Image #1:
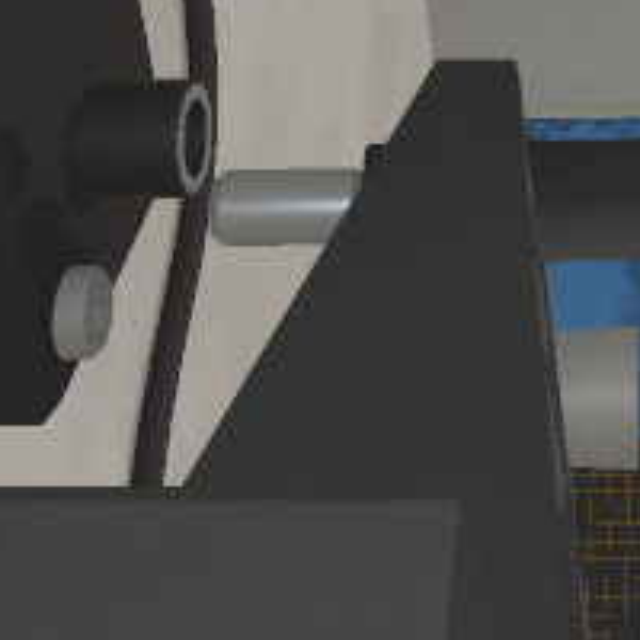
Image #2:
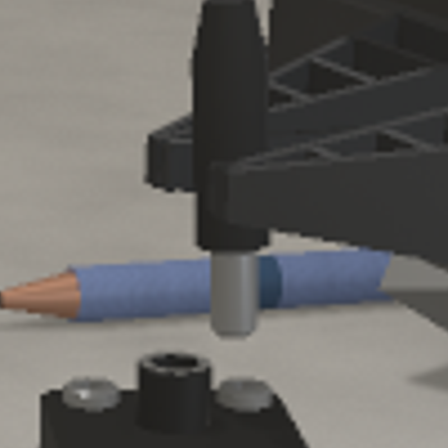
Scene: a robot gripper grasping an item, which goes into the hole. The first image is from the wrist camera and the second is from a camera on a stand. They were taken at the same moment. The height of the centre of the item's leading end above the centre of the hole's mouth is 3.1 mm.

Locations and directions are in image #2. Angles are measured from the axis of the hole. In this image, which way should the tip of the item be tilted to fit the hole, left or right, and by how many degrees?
Left, 4 degrees
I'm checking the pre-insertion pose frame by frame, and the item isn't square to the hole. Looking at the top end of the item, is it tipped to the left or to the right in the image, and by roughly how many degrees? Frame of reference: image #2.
To the left, about 4°
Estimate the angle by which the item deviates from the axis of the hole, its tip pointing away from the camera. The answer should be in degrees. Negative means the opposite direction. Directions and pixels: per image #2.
-1
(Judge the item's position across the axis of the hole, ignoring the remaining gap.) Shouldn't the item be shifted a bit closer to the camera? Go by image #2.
Yes
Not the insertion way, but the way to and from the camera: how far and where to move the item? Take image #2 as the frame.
2.2 mm closer to the camera
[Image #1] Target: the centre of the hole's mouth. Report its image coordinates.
[195, 138]
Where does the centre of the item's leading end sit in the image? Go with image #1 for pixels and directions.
[214, 208]
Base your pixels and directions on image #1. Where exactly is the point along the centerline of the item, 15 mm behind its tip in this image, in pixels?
[423, 203]
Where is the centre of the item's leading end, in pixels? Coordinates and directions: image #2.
[234, 334]
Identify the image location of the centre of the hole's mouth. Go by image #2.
[175, 362]
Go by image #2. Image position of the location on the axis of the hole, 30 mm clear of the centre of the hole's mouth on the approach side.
[188, 112]
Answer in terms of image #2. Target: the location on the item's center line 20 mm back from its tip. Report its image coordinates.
[231, 168]
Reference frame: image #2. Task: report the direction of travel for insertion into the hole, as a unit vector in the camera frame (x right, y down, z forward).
[-0.03, 0.94, 0.34]
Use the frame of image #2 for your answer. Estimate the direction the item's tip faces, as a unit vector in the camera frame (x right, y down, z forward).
[0.05, 0.95, 0.32]
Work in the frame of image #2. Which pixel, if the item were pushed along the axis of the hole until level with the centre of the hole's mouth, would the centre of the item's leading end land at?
[232, 359]
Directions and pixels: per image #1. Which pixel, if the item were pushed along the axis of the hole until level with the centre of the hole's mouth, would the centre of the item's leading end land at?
[170, 208]
